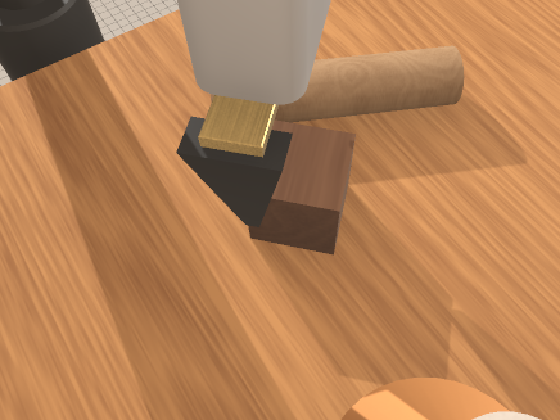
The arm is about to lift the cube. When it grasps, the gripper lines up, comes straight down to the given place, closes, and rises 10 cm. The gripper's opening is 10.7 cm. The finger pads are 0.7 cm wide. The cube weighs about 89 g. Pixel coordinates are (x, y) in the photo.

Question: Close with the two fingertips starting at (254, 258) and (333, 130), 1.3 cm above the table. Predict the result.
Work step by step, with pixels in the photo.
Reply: Way in: clear.
The fingers overlap it by 4.0 cm from their tips.
Width at the pads: 5.7 cm
Once gripped, the pads press on it about 10° from head-on.
Weight: about 89 g
Center of mass: (300, 188), 0.6 cm horizontally from the middle of where it's gripped
The pads can hold that.
Answer: It's held firmly, and lifts cleanly.
